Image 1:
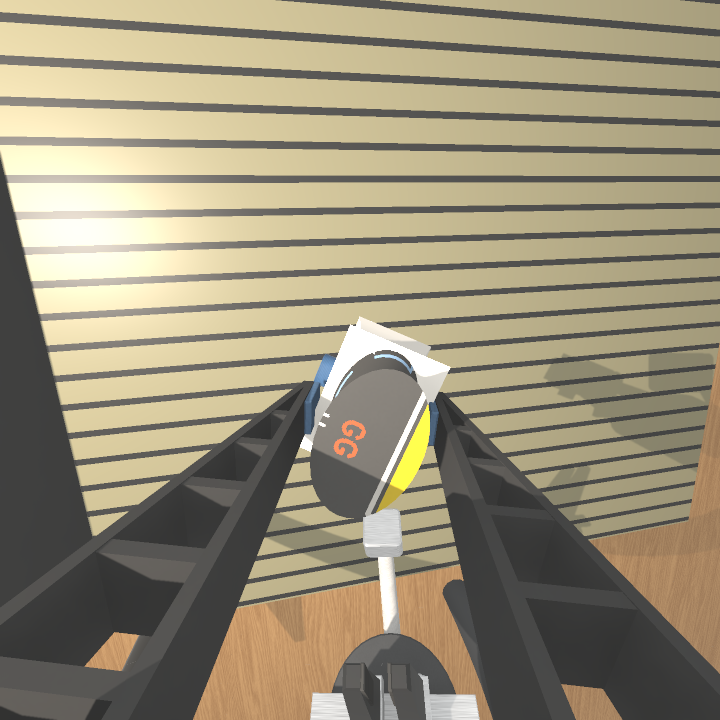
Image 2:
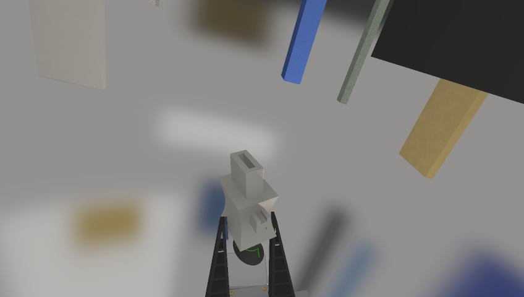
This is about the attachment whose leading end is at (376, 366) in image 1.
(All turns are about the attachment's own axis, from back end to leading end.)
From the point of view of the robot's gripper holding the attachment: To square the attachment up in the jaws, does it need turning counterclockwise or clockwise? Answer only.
Counterclockwise
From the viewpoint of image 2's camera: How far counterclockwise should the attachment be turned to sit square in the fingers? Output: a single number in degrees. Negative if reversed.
-19
